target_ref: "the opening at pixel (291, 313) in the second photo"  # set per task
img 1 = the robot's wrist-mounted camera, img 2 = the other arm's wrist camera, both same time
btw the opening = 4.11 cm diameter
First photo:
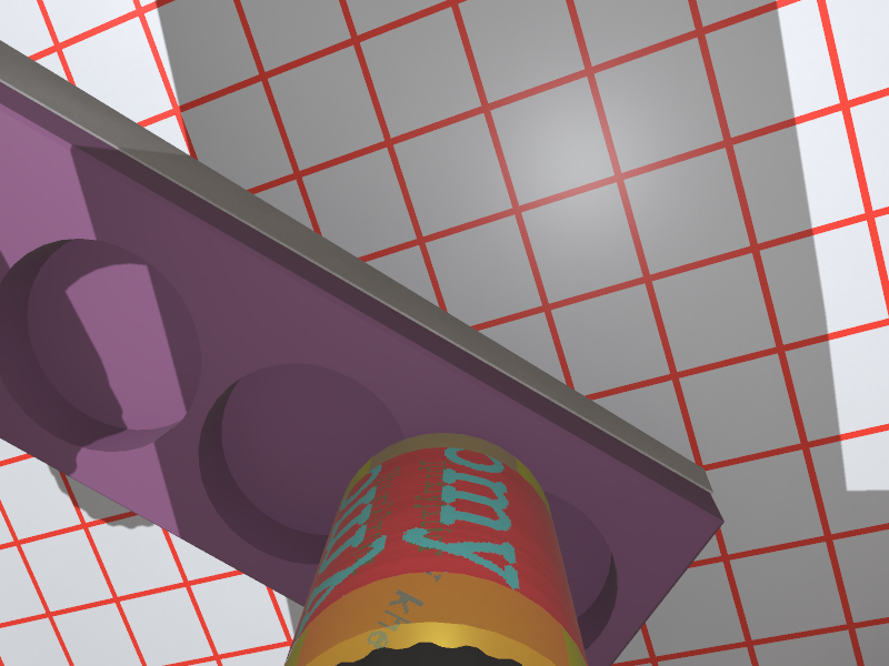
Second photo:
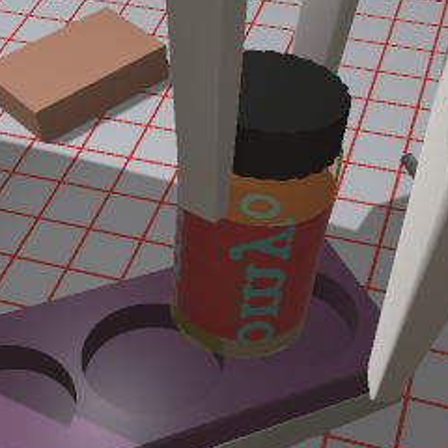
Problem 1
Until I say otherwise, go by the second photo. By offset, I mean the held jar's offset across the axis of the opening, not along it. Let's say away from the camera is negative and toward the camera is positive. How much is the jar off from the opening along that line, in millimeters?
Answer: +5.1 mm
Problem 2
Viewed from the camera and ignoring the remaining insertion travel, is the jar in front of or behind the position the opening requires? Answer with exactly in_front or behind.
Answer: in_front
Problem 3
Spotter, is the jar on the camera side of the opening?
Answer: Yes
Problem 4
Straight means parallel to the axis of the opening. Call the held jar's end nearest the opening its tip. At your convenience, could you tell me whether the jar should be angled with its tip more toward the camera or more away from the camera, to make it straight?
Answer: Away
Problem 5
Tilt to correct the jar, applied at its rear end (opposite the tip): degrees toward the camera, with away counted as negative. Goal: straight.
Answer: 5°
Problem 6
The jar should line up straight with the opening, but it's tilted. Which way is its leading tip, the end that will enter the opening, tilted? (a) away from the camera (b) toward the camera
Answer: b
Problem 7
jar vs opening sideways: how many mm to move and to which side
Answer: 15.9 mm, right
